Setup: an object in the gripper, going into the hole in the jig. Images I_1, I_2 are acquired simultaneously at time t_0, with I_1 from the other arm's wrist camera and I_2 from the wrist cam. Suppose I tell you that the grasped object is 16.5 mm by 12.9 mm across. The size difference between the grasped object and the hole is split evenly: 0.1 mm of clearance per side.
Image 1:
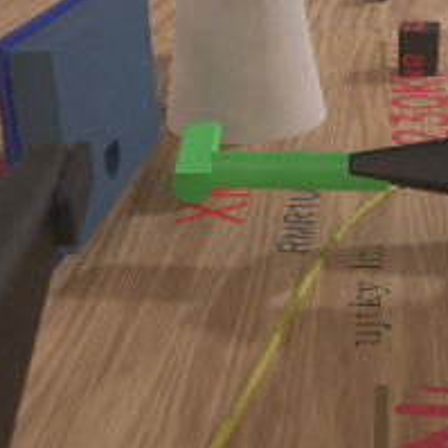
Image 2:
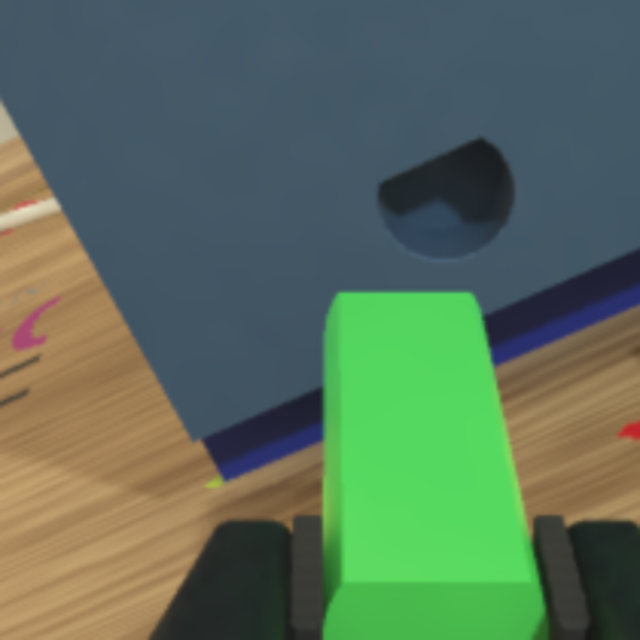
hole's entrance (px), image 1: [112, 157]
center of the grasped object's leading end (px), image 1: [215, 165]
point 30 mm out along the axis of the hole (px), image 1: [193, 158]
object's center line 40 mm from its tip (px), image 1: [329, 166]
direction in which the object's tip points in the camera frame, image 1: [-0.98, 0.00, 0.17]
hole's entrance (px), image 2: [445, 196]
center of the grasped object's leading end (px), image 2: [404, 334]
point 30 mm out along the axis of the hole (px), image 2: [462, 278]
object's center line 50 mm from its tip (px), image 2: [428, 571]
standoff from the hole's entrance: 39.4 mm
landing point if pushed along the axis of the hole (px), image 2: [391, 217]
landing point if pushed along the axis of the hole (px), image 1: [106, 163]

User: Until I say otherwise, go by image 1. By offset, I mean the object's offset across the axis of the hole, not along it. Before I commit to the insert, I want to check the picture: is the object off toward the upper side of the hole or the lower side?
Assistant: It's off toward the lower side in the picture.

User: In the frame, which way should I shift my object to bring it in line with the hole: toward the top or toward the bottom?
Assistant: top

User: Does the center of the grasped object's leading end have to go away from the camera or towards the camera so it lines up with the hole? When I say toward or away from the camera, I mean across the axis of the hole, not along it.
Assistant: away

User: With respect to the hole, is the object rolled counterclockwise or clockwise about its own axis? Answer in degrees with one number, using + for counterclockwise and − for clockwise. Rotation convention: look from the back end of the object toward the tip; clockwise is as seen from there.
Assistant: -25
